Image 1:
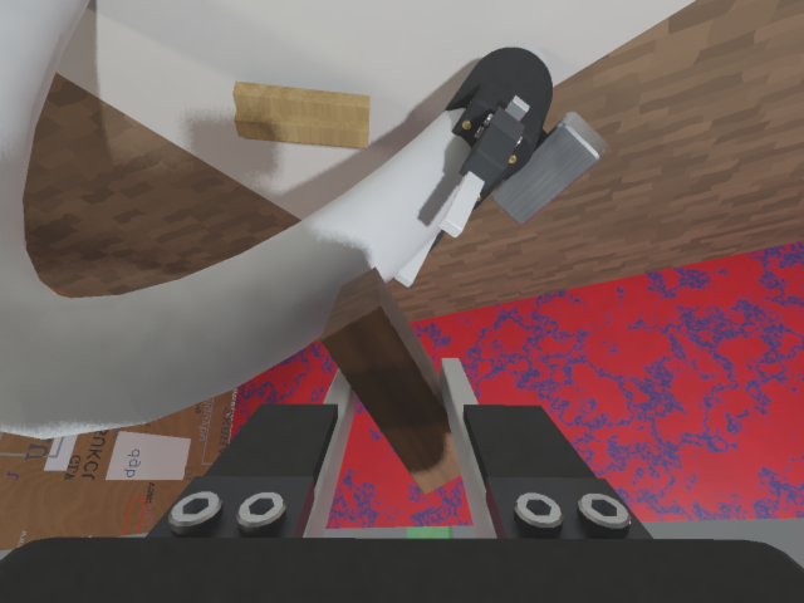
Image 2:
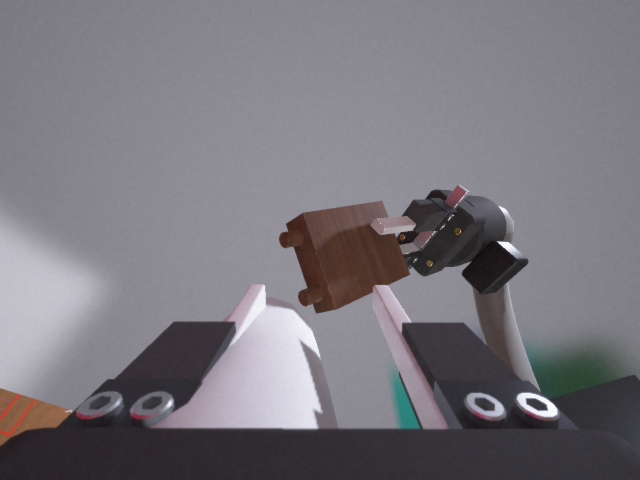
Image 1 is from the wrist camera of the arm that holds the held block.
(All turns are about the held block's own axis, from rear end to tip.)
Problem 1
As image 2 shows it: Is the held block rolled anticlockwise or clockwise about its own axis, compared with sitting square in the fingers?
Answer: Clockwise

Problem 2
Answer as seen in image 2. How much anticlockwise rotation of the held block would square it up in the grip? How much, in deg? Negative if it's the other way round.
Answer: 30

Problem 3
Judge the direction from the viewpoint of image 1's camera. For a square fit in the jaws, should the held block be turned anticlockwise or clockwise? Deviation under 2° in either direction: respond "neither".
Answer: Clockwise

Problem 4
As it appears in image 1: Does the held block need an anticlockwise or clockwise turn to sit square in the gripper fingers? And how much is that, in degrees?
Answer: 30° clockwise
